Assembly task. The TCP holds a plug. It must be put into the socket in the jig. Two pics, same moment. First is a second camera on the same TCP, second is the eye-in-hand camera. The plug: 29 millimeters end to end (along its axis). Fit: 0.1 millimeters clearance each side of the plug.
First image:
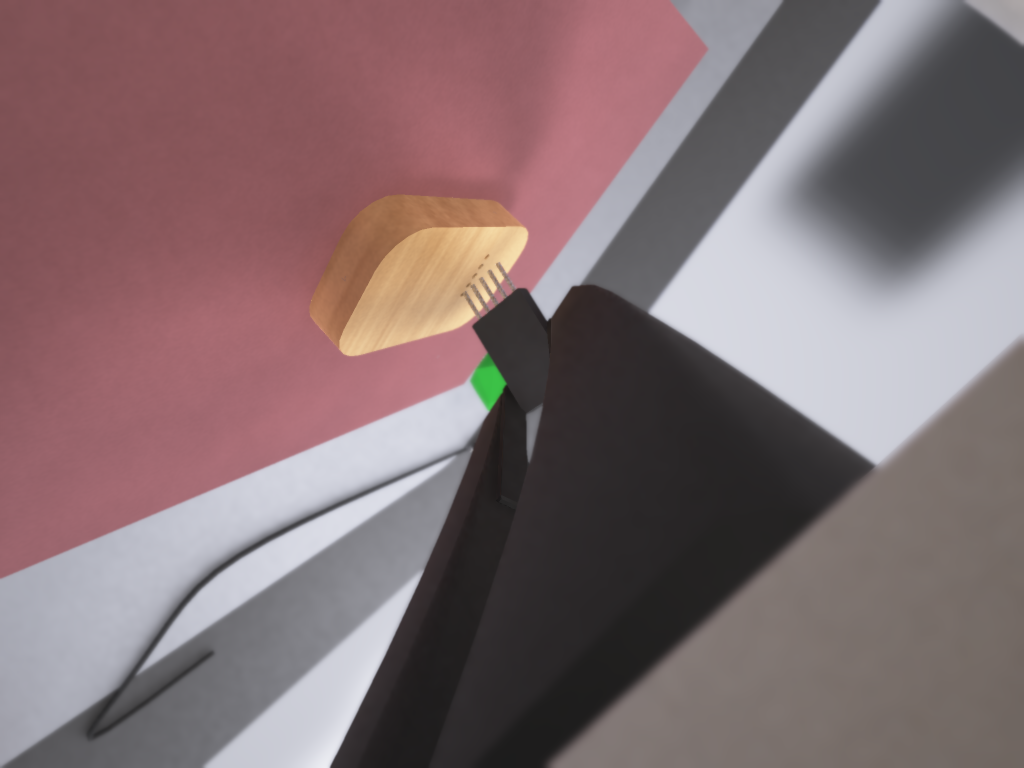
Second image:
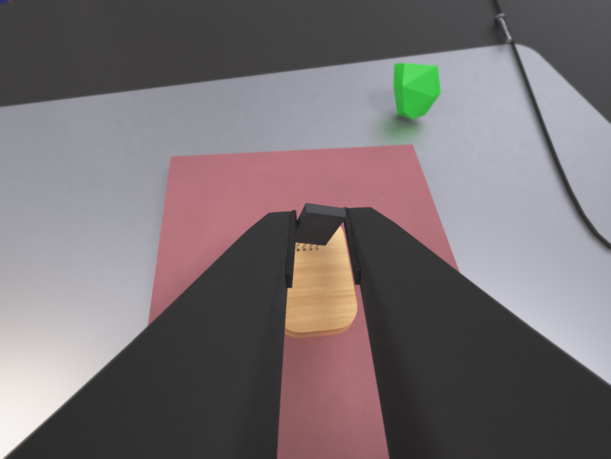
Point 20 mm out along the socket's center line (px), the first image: [540, 341]
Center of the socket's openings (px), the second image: [304, 249]

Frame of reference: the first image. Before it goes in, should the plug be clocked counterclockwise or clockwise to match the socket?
counterclockwise

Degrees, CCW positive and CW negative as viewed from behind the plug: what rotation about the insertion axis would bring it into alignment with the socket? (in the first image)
5°
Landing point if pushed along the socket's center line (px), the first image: [476, 273]
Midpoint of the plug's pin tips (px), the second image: [302, 248]
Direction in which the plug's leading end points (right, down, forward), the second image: [-0.28, 0.48, 0.83]
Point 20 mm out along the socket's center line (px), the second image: [306, 222]
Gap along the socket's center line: 1 mm
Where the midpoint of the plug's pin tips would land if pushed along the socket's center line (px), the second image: [302, 249]

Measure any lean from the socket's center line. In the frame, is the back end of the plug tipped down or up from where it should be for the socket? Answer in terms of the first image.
down

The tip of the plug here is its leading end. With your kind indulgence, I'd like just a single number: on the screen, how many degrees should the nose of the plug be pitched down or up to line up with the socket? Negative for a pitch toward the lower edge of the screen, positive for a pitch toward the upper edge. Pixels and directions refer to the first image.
-13°
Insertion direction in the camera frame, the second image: [-0.04, 0.52, 0.85]

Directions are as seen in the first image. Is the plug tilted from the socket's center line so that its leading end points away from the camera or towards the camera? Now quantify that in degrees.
3 degrees towards

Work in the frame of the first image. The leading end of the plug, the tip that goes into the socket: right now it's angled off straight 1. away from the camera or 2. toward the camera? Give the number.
2
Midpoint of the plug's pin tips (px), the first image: [480, 278]
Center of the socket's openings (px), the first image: [474, 275]
